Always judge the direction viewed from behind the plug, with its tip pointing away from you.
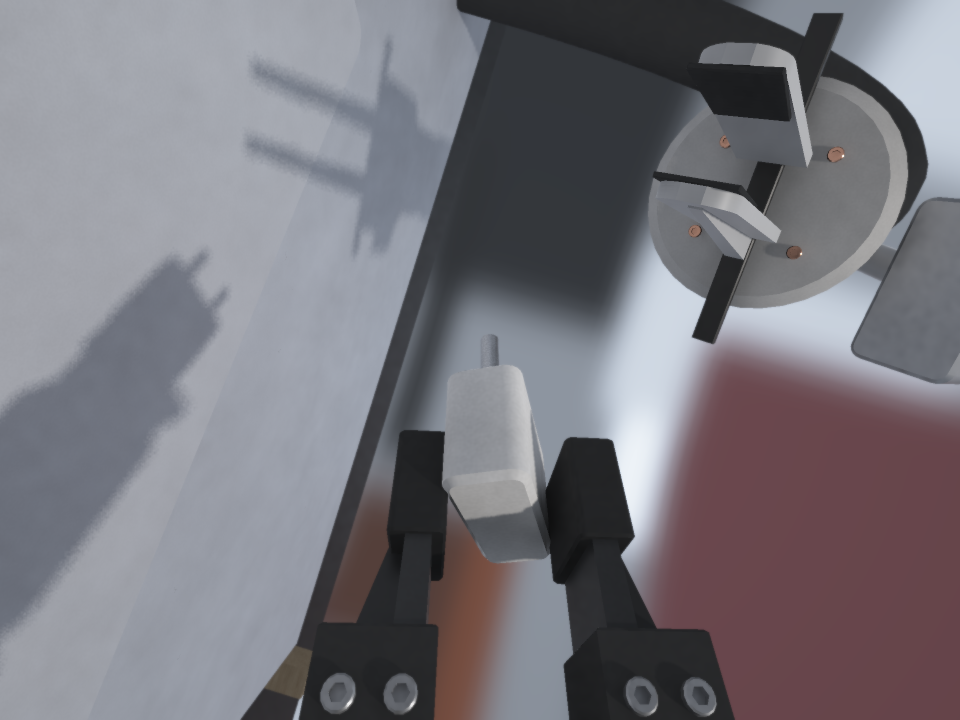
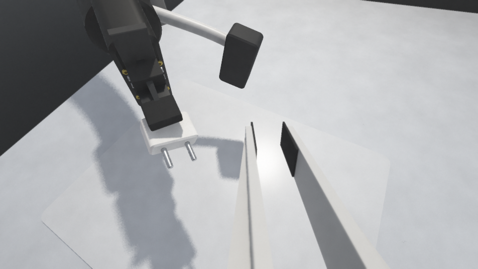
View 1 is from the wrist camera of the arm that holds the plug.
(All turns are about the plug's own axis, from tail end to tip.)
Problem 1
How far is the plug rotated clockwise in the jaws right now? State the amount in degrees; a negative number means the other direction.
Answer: -18

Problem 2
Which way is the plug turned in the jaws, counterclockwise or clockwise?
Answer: counterclockwise
